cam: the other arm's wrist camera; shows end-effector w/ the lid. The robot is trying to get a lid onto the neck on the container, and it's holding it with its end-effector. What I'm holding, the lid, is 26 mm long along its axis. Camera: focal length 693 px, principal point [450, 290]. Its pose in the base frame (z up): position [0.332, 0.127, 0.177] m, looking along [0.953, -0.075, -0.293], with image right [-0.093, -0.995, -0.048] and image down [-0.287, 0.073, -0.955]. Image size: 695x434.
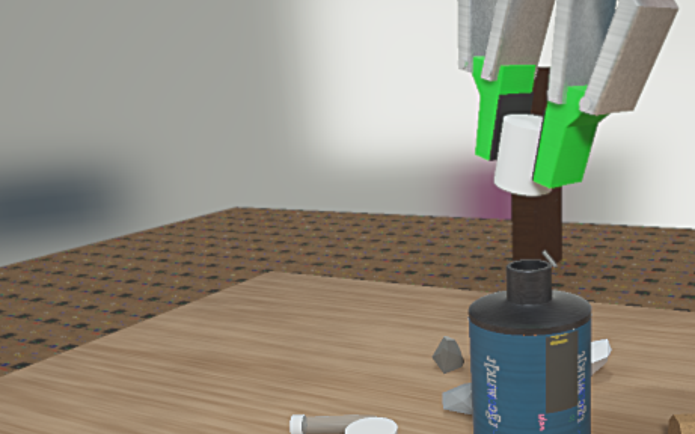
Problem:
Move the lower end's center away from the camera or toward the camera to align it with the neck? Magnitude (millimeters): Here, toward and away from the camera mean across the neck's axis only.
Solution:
Can't tell exactly from this view: somewhere between 6.0 mm toward and 5.0 mm away. A closer look or another angle would help.
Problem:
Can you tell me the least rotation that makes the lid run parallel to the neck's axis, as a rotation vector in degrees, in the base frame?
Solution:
[-9, 12, 0]
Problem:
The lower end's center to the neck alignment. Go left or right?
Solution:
right
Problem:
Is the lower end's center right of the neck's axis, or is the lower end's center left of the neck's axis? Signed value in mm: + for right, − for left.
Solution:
-2.1
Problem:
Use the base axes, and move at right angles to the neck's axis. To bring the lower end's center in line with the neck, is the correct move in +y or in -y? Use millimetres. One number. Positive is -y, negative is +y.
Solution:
2.1
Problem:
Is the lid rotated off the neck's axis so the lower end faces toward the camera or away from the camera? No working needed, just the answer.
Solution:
away
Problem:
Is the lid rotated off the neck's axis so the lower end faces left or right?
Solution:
left
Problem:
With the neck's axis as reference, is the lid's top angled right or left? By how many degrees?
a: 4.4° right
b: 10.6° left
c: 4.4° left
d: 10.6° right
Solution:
d
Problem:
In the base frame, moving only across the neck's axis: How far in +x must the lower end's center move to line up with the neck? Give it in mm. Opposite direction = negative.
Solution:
0.2
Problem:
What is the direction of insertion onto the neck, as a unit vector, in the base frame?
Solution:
[0.00, 0.00, -1.00]
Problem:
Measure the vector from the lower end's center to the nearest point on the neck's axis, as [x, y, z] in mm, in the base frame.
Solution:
[0.2, -2.1, 0.0]
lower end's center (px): [522, 185]
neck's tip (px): [528, 265]
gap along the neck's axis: 34.3 mm
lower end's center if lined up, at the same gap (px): [527, 185]
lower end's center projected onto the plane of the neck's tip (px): [523, 265]
